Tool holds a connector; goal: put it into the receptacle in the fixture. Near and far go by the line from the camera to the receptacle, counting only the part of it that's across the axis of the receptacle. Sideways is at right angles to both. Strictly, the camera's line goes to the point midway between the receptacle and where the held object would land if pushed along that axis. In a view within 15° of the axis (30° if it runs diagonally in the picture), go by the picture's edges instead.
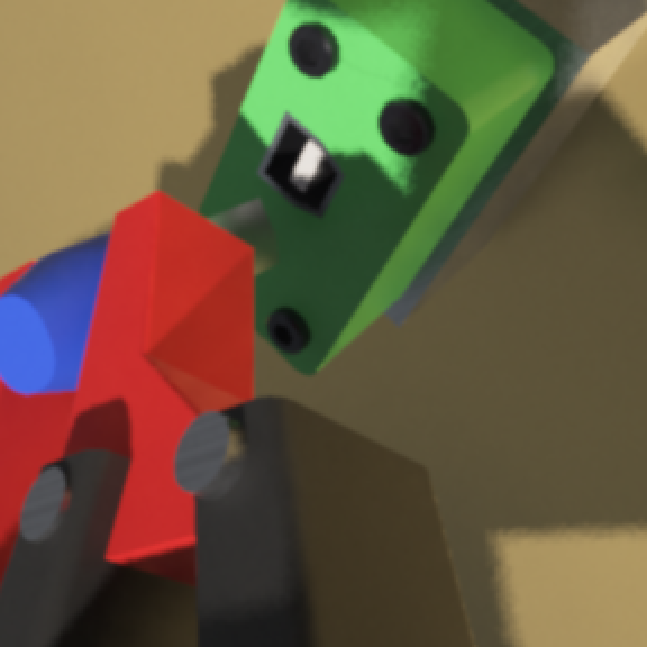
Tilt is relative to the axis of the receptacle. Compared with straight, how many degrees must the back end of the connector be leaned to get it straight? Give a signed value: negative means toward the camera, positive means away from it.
+13°

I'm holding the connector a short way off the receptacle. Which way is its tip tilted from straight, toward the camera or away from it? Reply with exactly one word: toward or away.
away

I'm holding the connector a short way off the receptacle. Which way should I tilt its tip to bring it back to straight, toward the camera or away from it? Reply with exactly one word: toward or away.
toward

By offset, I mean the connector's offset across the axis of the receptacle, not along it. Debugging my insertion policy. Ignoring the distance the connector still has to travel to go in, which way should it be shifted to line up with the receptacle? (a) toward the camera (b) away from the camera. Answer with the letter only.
a

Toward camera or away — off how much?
8.2 mm away from the camera.

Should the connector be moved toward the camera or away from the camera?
toward the camera

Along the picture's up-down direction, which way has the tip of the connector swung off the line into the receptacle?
Downward

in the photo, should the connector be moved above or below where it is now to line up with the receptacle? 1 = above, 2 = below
1

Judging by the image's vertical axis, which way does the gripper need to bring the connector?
Up

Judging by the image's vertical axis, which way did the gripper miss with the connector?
Down

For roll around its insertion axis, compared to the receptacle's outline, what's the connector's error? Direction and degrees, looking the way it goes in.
Clockwise 26°

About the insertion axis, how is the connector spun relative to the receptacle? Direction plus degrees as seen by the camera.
CW 26°

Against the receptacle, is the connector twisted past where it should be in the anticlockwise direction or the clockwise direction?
clockwise
